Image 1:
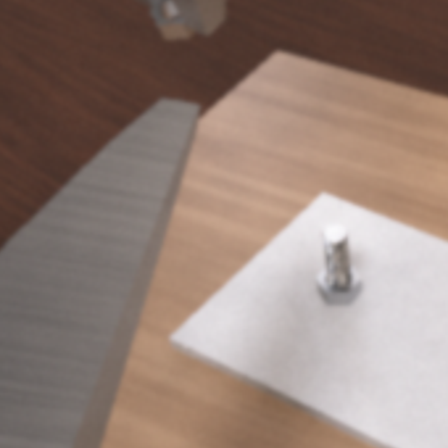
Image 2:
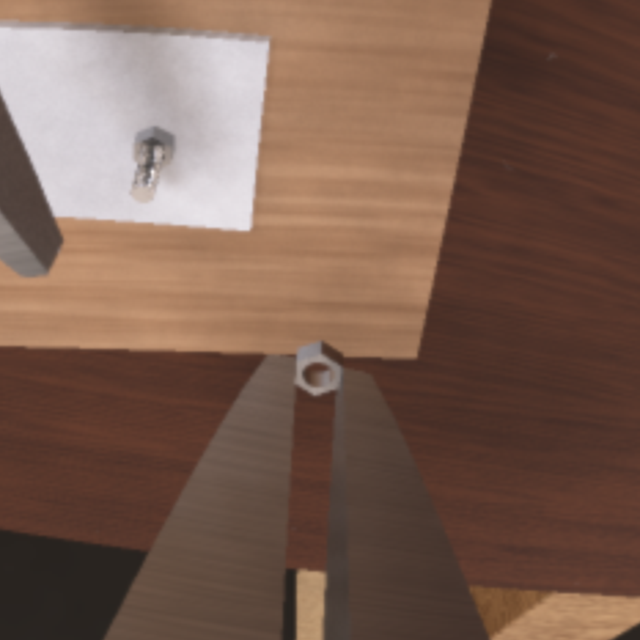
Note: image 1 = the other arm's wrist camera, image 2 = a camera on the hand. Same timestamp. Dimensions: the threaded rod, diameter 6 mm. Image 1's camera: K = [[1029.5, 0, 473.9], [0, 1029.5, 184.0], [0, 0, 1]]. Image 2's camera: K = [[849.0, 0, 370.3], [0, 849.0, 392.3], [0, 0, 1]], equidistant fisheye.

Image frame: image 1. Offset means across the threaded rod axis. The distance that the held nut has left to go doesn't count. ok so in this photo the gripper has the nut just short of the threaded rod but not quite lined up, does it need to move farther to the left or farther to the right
farther to the right

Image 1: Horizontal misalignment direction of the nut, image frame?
left

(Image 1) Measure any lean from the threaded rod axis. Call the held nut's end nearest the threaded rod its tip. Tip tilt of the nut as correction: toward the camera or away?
As correction, the tip should be tilted 14° toward the camera.

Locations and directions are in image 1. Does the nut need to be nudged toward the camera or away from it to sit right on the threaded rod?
Toward it

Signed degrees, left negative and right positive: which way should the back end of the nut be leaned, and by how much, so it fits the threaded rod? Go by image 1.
+9°

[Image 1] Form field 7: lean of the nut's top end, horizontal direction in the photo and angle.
Left, 9°
